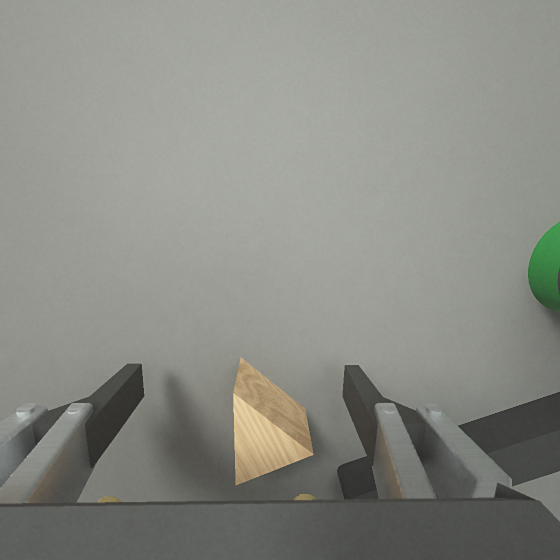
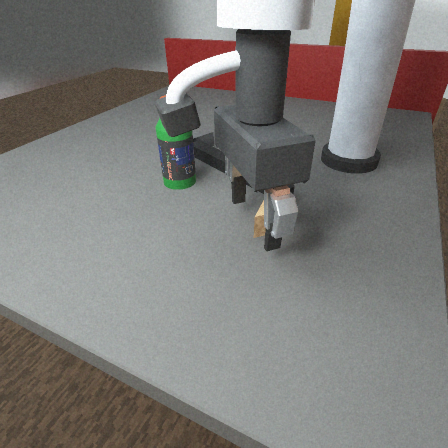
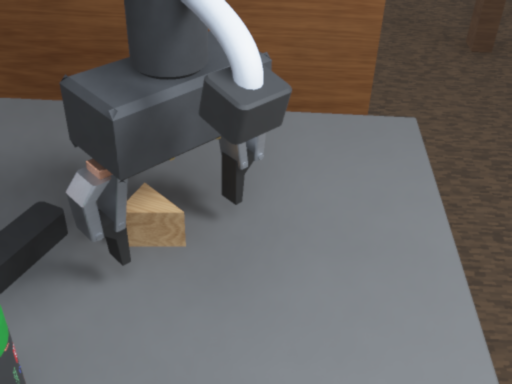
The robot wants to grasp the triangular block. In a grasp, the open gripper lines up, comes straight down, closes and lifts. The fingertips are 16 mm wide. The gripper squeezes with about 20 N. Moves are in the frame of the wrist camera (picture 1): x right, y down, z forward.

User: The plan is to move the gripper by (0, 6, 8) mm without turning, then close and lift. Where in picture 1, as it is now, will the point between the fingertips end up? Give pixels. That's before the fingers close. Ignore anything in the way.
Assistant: (246, 388)

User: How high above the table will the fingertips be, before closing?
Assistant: 13 mm

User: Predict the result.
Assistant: It's held firmly, and lifts cleanly.
